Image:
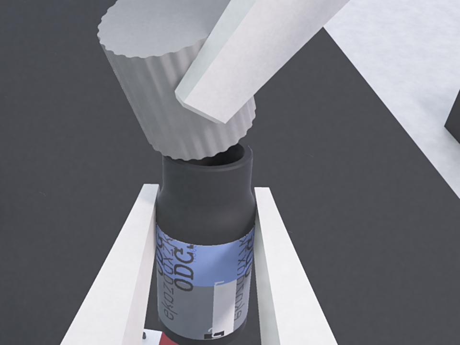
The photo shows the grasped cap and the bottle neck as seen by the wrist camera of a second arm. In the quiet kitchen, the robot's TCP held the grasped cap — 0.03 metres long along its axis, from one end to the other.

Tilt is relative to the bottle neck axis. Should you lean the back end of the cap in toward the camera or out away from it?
away
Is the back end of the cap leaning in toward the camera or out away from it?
toward
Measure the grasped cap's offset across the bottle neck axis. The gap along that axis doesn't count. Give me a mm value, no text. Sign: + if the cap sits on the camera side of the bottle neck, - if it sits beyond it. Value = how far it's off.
-2.0
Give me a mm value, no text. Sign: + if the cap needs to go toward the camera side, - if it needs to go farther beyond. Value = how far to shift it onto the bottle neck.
2.0
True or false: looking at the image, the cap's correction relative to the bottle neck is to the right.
True
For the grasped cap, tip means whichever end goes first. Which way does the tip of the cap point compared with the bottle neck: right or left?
Right
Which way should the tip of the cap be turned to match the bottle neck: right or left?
Left
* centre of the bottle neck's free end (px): (208, 150)
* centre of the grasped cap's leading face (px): (199, 116)
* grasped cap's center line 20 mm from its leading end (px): (178, 53)
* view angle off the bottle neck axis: 66 degrees
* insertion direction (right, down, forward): [-0.05, 0.89, 0.45]
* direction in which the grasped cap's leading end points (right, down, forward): [0.19, 0.62, 0.76]
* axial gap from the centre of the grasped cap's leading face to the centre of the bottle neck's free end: 8.4 mm
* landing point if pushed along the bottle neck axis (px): (199, 146)
